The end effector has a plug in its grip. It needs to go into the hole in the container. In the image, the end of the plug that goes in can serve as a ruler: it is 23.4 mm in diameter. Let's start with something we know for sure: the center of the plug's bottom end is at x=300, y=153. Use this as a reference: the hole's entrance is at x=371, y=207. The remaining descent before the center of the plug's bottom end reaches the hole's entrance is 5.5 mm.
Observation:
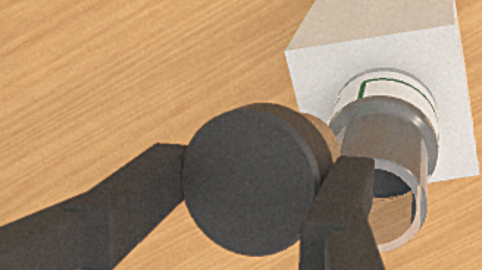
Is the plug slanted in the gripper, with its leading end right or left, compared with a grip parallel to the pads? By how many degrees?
right, 10 degrees
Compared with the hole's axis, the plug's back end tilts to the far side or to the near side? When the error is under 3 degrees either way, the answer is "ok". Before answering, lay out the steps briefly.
Leading end at x=300, y=153
20 mm back along its center line: x=263, y=174
If it were straight, that would be at x=284, y=195
The difference has a component of 13.2 px to the near side
At about 3.83 px/mm, that's 13.2 / 3.83 = 3.4 mm
Its back end leans asin(3.4 / 20) = 10° that way, so its leading end points to the far side
Answer: near side
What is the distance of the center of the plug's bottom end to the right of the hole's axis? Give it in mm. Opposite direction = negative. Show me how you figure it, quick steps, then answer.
Leading end at x=300, y=153, hole at x=371, y=207
Gap along the axis ≈ 5.5 mm
Pushed straight in, it lands at x=304, y=143
Its miss has a component of 81.7 px left
Scale that way ≈ 3.75 px/mm
Offset = 81.7 / 3.75 = 21.8 mm
Answer: -21.8
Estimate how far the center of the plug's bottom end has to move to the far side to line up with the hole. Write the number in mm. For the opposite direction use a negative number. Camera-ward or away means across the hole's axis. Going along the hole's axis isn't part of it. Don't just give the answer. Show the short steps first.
Leading end at x=300, y=153, hole at x=371, y=207
Gap along the axis ≈ 5.5 mm
Pushed straight in, it lands at x=304, y=143
Its miss has a component of 48.0 px to the near side
Scale that way ≈ 3.28 px/mm
Offset = 48.0 / 3.28 = 14.6 mm
Answer: 14.6
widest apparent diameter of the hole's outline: 89 px
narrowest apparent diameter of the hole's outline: 76 px
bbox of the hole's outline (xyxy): [327, 168, 416, 245]
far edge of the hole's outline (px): x=361, y=244
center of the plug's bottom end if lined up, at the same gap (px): x=370, y=219
